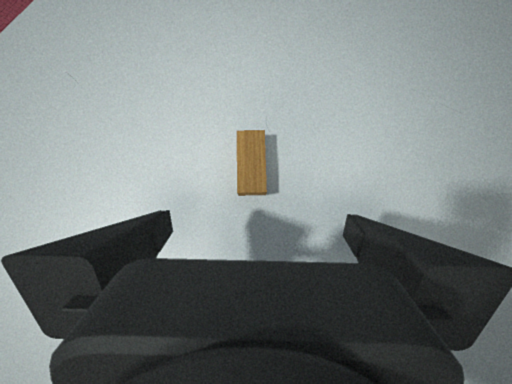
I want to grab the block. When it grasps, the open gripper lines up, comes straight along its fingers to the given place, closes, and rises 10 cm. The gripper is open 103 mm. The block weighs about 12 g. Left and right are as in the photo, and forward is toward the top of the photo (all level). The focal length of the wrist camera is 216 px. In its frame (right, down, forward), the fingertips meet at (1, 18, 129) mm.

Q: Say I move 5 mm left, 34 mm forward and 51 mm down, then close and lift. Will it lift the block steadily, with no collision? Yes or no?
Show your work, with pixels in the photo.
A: Open fingertips: (191, 184) and (311, 186)
Their height above the table: 11 mm
Way in: clear.
The fingers overlap it by 7 mm from their tips.
Width at the pads: 25 mm
Once gripped, the pads press on it head-on.
Weight: about 12 g
Center of mass: (251, 163)
The pads can hold that.
Answer: Yes
